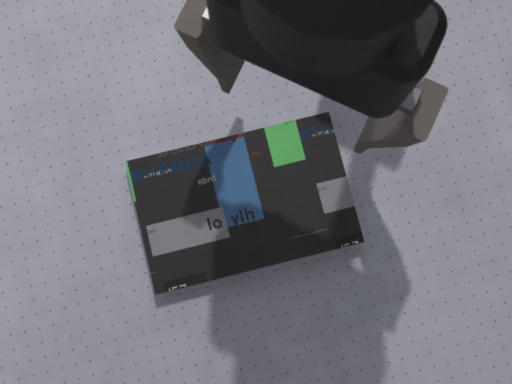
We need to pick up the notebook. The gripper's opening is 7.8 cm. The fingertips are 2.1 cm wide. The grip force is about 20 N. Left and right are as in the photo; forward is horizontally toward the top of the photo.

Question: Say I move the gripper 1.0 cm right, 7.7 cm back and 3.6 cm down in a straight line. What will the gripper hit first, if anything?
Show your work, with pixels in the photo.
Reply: Path of the gripper's tip: (298, 105) to (311, 244)
Height above the table: 3.8 cm to 0.2 cm
After 6.5 cm, a finger hits the notebook at (256, 169).
Answer: The notebook
